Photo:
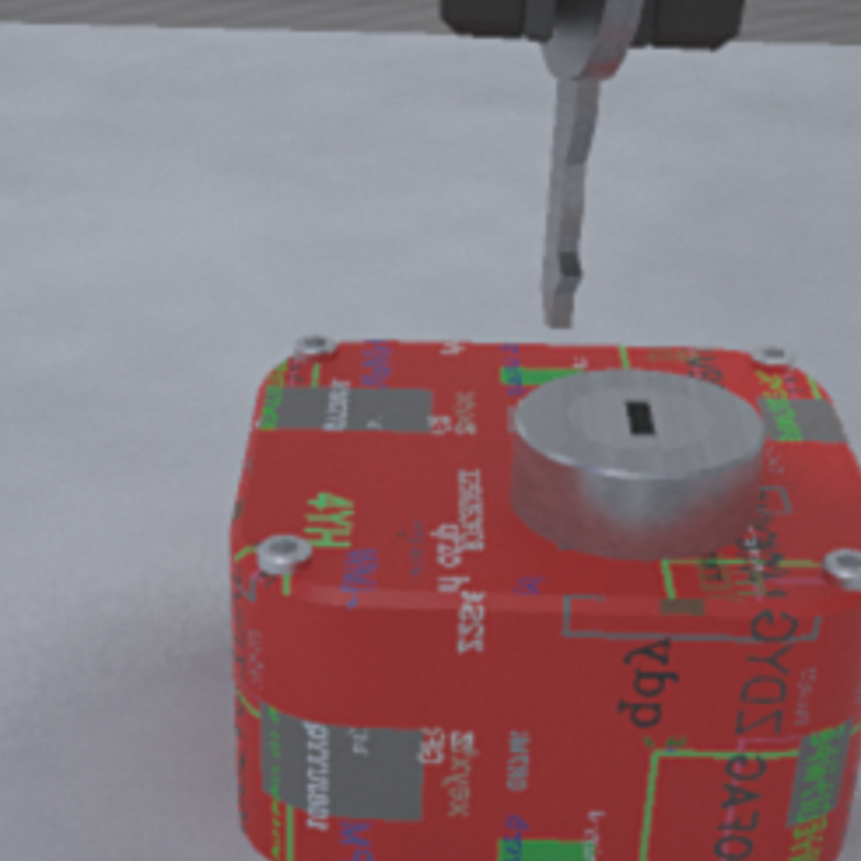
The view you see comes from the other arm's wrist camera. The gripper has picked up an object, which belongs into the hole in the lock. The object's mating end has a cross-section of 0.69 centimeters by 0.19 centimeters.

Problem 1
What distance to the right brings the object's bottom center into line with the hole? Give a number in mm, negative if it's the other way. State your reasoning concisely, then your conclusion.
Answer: Bottom at (558, 326), hole at (640, 418)
Gap along the axis ≈ 6.6 mm
Pushed straight in, it lands at (553, 395)
Its miss has a component of 88.8 px to the left
Scale that way ≈ 11.26 px/mm
Offset = 88.8 / 11.26 = 7.9 mm
Final answer: 7.9
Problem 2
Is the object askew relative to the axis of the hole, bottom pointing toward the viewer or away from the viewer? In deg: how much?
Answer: Toward, 13 degrees
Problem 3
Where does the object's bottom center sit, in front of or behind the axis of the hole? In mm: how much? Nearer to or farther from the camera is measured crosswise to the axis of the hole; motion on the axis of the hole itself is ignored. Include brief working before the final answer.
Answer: Bottom at (558, 326), hole at (640, 418)
Gap along the axis ≈ 6.6 mm
Pushed straight in, it lands at (553, 395)
Its miss has a component of 17.4 px away from the viewer
Scale that way ≈ 4.7 px/mm
Offset = 17.4 / 4.7 = 3.7 mm
Final answer: Behind, 3.7 mm
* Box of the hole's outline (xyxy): [624, 401, 656, 436]
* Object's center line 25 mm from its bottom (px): (583, 25)
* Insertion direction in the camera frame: [-0.01, 0.83, 0.56]
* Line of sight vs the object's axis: 81 degrees
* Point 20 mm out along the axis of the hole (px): (662, 195)
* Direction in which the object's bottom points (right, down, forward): [-0.05, 0.93, 0.36]
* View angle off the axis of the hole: 65 degrees
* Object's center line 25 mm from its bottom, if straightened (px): (579, 34)
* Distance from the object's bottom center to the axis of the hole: 8.7 mm
